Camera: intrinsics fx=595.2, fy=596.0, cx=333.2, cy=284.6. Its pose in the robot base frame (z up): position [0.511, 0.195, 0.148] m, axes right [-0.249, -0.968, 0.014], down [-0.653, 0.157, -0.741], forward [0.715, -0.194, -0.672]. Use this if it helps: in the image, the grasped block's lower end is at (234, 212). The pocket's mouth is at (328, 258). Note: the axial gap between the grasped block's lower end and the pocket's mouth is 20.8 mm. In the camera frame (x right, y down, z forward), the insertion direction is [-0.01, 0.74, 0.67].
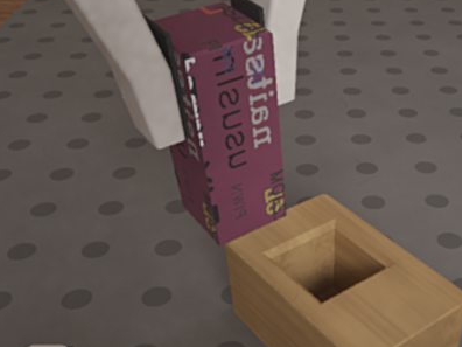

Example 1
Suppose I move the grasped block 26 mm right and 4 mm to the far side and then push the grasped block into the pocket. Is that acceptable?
Not yet. Swing the grasped block's top 4° to the far side, pivoting on its leading end. Turn it 2° counterclockwise, as seen from its top. Then make that move, and slide it straight in.
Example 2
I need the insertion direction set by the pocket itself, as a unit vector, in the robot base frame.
[0.00, 0.00, -1.00]
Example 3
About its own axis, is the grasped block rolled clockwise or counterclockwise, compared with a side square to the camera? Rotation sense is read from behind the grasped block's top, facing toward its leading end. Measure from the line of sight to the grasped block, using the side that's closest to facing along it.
counterclockwise
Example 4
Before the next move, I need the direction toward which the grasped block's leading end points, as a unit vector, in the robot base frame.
[0.06, -0.03, -1.00]
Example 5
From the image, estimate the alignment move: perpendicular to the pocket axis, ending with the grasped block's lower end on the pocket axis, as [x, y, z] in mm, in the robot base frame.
[-0.5, -26.5, 0.0]
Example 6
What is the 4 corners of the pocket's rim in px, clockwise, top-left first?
(270, 253), (334, 223), (387, 262), (321, 298)
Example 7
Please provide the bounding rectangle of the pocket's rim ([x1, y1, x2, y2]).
[270, 223, 387, 298]
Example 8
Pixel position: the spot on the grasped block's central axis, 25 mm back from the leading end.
(222, 132)
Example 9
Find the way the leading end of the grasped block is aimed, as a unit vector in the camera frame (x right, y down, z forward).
[0.00, 0.69, 0.72]
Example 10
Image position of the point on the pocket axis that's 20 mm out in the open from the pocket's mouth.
(329, 203)
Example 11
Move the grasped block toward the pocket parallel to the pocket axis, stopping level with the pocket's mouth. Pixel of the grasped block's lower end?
(241, 270)
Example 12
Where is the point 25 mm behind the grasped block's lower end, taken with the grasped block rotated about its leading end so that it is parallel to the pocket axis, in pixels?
(224, 128)
